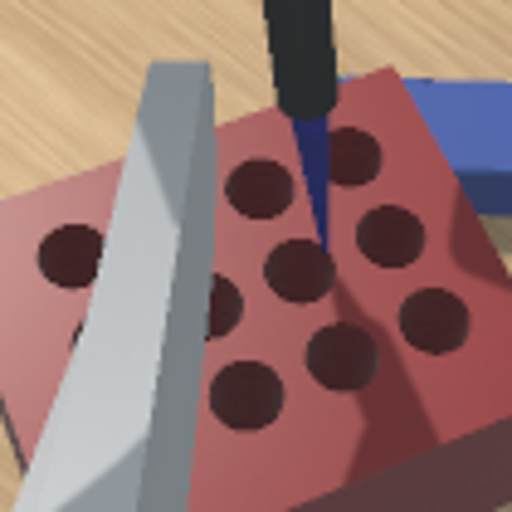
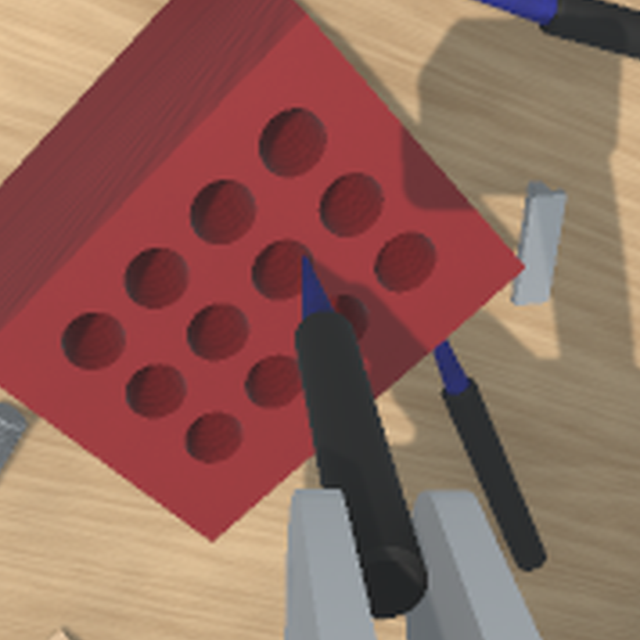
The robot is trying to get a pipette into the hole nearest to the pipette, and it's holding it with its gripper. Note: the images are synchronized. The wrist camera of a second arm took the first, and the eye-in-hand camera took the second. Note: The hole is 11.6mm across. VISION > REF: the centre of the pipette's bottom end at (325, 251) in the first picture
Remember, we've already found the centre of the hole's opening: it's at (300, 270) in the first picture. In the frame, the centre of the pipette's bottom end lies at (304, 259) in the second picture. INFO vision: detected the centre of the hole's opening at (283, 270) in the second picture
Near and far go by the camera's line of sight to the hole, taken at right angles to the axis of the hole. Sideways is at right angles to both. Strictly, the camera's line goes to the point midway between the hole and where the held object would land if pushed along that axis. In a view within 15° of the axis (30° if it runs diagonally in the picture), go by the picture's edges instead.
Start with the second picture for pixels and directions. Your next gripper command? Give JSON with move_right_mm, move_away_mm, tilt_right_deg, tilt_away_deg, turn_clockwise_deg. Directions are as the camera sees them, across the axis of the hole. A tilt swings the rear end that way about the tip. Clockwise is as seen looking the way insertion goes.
{"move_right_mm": -4.2, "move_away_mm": 1.3, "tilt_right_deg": 6, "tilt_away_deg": 11, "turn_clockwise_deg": 0}
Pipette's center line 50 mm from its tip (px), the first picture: (299, 28)
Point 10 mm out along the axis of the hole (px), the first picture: (304, 241)
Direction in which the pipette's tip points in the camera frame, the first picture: [0.07, 0.65, 0.75]
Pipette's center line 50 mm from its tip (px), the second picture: (333, 376)
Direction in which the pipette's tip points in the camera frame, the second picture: [0.01, -0.52, 0.85]
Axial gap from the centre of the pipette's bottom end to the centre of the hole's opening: 3.0 mm
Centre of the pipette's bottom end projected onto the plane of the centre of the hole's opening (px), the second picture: (300, 252)
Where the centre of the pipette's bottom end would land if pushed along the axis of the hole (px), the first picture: (324, 259)
